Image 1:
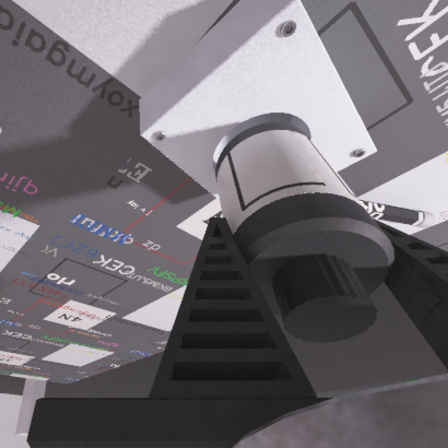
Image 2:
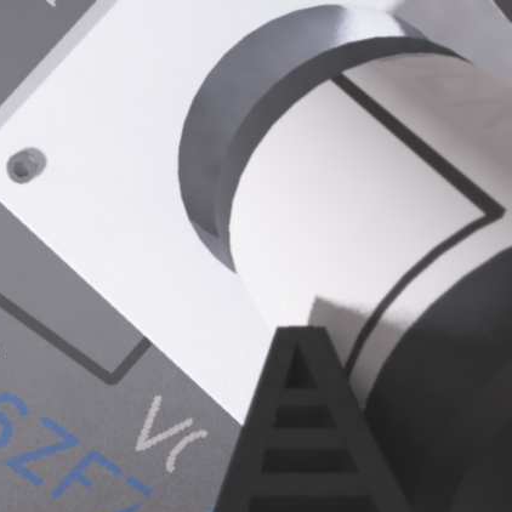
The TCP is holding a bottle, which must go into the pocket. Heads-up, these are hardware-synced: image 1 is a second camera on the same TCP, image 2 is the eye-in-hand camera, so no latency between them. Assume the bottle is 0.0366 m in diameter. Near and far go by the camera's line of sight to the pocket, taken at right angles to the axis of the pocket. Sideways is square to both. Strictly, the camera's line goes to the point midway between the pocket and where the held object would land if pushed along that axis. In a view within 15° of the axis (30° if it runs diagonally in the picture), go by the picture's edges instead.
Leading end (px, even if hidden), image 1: [262, 165]
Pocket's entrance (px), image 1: [260, 154]
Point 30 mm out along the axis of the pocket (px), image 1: [281, 208]
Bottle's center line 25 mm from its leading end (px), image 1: [277, 201]
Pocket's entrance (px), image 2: [321, 156]
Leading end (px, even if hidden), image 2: [350, 176]
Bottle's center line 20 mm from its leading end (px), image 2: [422, 250]
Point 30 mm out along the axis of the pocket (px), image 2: [400, 211]
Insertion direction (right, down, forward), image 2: [0.00, -0.39, 0.92]
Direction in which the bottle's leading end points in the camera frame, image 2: [-0.12, -0.57, 0.81]
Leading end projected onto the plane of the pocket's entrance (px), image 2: [332, 164]
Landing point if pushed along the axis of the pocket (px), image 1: [257, 152]
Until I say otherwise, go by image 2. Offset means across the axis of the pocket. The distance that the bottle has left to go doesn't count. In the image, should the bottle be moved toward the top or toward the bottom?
Top
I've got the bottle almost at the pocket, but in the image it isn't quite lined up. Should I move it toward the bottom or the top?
top
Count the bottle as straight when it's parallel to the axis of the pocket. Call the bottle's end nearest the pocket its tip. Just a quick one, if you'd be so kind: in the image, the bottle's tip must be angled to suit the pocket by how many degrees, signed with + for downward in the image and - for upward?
+12°
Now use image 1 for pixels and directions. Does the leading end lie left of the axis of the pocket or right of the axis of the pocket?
Left
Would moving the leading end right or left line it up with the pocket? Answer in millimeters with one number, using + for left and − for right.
-0.8
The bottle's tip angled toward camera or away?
away
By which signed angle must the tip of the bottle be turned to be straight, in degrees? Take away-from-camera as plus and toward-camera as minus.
-14°
